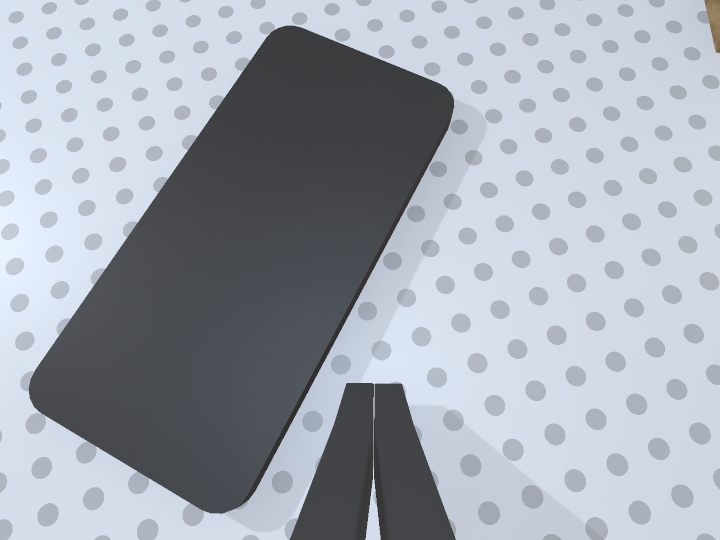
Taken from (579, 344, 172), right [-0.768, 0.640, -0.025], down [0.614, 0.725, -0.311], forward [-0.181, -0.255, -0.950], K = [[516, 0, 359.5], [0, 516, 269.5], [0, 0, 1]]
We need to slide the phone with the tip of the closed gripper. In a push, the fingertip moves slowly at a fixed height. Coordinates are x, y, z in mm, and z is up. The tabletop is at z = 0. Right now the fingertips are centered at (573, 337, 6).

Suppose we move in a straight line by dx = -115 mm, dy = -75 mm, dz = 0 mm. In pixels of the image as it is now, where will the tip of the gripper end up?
(474, 60)

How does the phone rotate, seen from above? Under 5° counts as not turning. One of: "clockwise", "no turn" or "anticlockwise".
no turn

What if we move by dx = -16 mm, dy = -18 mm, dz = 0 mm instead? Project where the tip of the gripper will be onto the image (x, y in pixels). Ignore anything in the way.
(377, 333)
